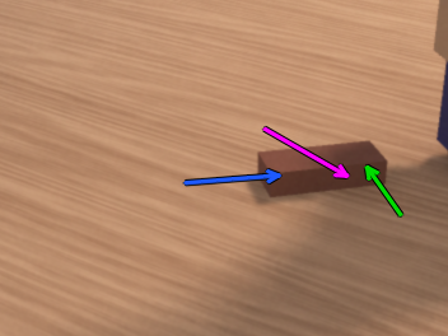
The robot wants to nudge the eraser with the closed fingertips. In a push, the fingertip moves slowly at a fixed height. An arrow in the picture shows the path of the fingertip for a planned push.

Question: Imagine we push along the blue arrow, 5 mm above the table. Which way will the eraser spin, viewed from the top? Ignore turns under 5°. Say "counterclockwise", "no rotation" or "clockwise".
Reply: no rotation
